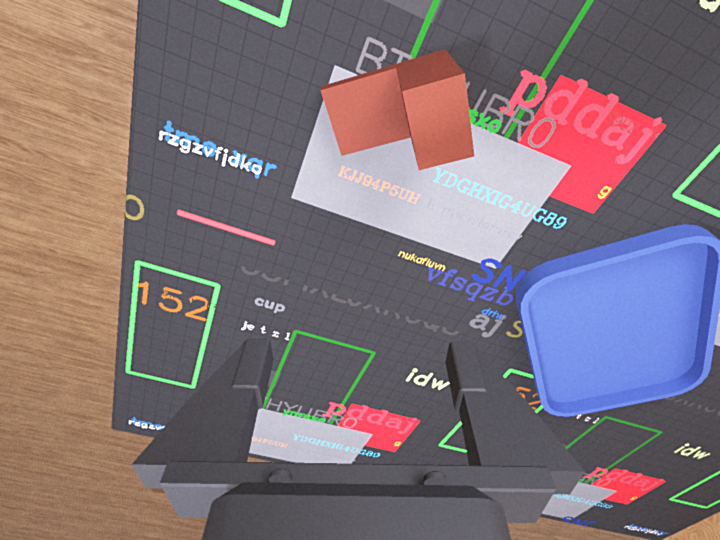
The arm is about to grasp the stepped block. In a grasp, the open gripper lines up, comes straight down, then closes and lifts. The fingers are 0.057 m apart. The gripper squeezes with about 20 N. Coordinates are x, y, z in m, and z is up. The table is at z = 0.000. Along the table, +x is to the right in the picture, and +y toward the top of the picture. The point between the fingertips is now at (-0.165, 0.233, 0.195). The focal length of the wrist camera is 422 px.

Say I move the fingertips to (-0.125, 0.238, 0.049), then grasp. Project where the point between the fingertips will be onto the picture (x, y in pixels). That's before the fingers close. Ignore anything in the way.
(430, 160)

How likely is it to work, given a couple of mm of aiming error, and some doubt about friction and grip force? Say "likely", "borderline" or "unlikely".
unlikely
